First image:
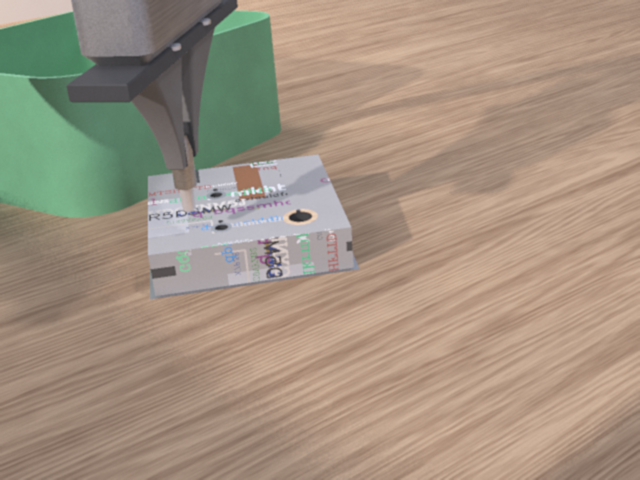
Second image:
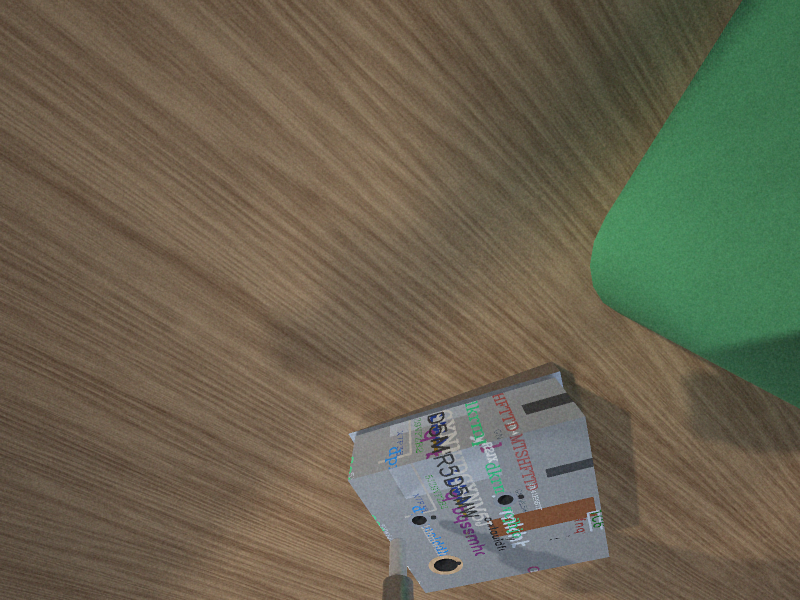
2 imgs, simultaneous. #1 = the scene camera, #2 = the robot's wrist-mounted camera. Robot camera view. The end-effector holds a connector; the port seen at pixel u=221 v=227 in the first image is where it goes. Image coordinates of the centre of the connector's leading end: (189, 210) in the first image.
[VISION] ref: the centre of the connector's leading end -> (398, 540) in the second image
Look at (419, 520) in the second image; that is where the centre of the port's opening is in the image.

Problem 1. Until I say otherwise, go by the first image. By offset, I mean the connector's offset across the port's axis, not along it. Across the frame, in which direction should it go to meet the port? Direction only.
right
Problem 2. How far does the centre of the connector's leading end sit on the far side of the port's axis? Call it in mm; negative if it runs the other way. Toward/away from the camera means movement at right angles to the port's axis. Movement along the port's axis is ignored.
-4
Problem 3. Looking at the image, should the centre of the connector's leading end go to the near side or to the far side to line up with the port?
Far side
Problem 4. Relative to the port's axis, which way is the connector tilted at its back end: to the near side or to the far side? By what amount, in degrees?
0°
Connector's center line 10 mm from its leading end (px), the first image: (186, 187)
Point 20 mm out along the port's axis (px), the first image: (215, 184)
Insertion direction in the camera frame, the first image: [0.07, 0.88, 0.47]
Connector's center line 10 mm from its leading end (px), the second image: (398, 578)
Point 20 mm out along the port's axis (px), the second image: (423, 587)
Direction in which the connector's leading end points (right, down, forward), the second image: [0.00, -0.41, 0.91]
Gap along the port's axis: 12 mm
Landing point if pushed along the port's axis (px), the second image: (398, 504)
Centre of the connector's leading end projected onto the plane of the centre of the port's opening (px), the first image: (193, 235)
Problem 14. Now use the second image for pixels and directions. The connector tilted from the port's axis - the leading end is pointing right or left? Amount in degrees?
0°
